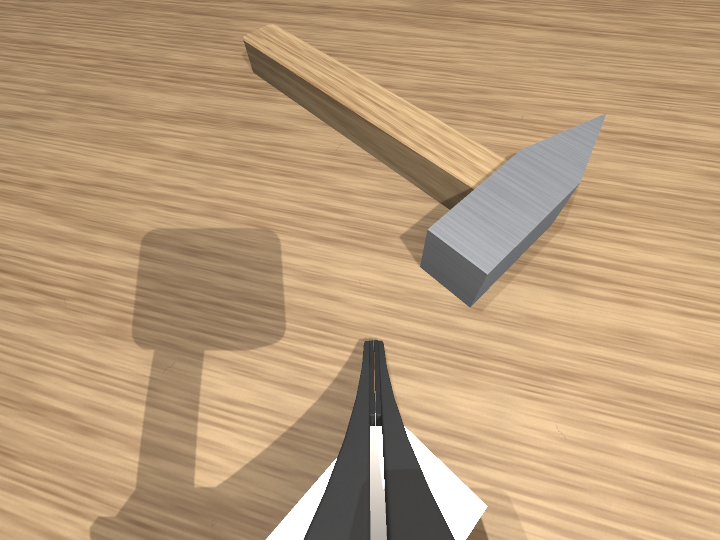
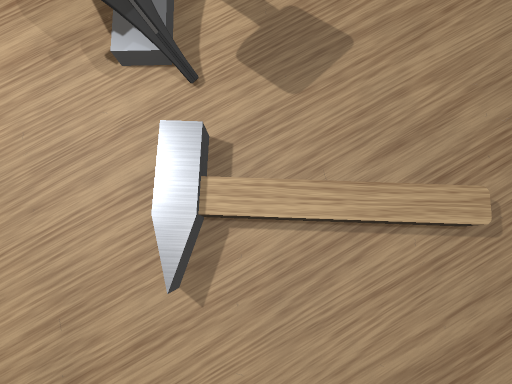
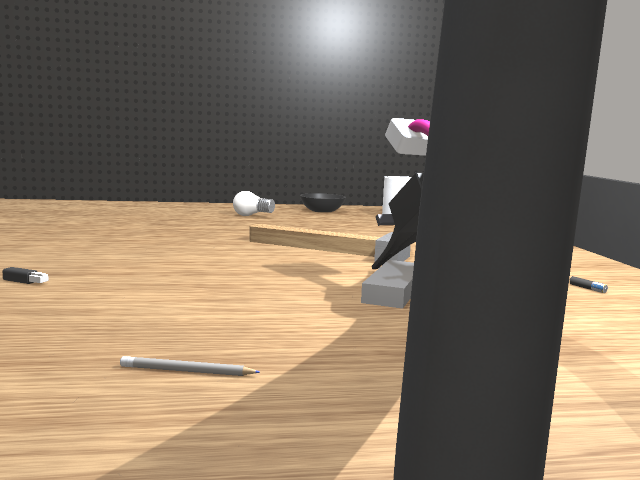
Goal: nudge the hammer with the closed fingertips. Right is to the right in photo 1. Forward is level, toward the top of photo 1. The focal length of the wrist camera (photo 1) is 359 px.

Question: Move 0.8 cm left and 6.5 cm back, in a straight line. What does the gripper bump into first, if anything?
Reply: The steel bar

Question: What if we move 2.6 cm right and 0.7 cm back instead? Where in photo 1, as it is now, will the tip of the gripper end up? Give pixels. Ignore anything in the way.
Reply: (435, 359)

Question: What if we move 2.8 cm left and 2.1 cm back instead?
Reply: (306, 396)

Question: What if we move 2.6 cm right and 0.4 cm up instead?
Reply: (435, 340)
